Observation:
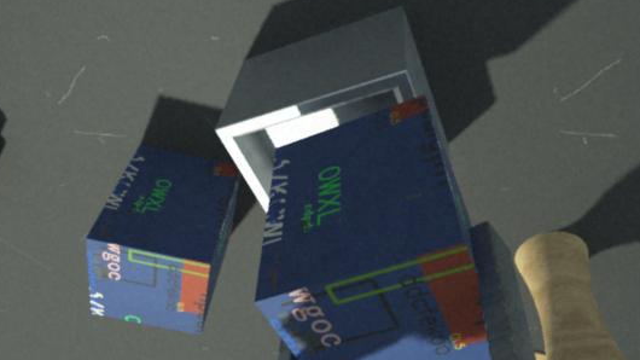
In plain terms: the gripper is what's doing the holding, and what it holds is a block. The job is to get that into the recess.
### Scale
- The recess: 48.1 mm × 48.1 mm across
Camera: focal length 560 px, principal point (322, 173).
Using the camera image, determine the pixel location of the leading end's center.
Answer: (375, 180)

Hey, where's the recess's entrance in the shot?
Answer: (342, 179)

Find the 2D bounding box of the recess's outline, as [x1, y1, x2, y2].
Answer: [239, 93, 439, 247]

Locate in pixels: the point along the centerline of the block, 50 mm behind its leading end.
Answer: (389, 324)

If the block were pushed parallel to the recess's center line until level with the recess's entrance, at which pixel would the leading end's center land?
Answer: (375, 157)

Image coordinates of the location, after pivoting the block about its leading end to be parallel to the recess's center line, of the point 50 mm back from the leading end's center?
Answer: (372, 327)

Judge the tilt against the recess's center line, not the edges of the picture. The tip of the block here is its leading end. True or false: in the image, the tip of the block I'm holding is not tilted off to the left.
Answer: False

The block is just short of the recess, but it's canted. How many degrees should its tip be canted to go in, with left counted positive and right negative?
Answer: -4°

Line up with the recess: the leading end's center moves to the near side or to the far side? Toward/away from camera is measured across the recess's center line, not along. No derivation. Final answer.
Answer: far side

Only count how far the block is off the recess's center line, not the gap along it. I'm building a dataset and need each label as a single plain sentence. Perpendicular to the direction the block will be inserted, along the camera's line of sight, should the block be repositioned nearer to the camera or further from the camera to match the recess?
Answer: It should be repositioned further from the camera.

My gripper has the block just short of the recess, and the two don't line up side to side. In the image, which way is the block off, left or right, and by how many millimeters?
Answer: Right, 9.6 mm

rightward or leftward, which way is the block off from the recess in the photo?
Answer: rightward

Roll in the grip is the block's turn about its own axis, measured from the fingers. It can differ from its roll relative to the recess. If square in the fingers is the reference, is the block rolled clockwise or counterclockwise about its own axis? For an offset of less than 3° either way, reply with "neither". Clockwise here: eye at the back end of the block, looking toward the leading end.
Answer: clockwise

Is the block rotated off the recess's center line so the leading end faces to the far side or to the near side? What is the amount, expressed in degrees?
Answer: far side, 2°

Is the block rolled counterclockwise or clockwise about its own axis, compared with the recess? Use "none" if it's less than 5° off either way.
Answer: none

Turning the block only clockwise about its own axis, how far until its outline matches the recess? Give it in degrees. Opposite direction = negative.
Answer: +1

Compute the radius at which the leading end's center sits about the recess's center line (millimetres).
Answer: 13.4 mm
